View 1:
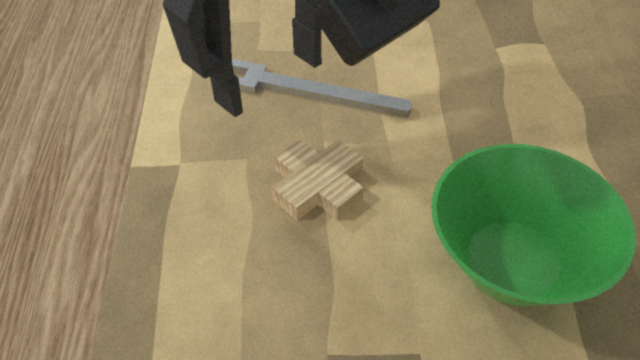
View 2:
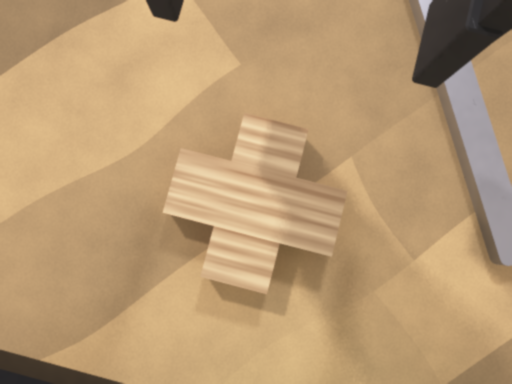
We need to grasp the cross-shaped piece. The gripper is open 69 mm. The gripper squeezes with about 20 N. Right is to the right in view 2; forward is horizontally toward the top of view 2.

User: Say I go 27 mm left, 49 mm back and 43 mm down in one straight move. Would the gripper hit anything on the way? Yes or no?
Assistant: No
